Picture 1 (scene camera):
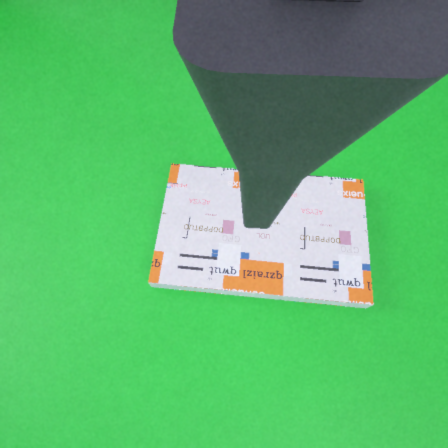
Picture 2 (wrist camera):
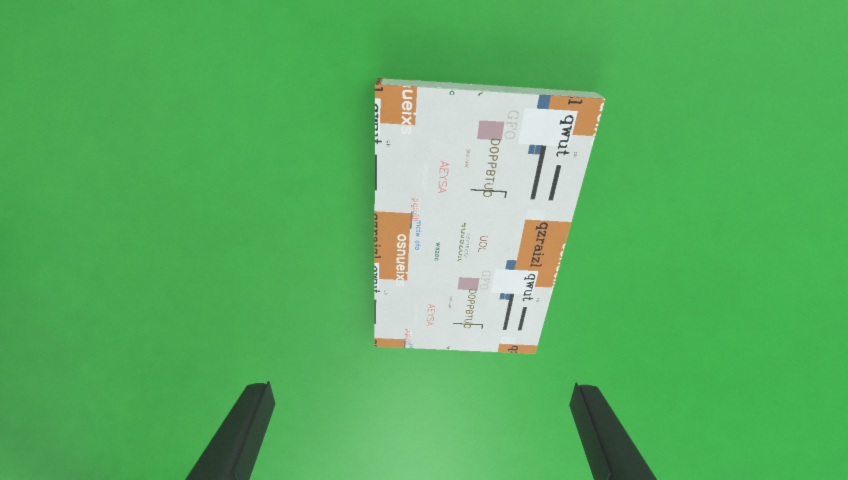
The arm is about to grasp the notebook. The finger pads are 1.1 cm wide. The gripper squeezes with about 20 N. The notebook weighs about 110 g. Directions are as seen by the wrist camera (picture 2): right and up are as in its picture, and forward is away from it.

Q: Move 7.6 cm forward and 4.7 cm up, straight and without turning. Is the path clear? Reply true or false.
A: false
